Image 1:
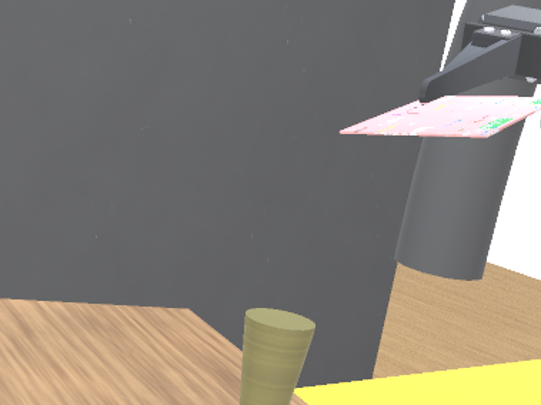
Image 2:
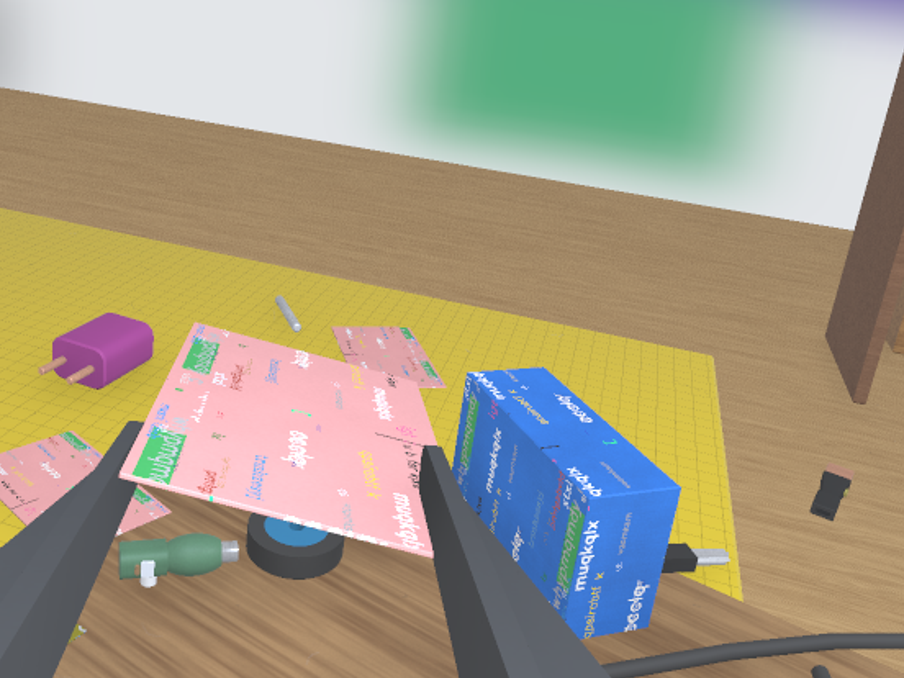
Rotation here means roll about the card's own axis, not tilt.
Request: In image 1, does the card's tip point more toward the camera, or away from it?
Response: Toward
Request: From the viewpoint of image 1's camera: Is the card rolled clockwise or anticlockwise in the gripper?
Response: Anticlockwise
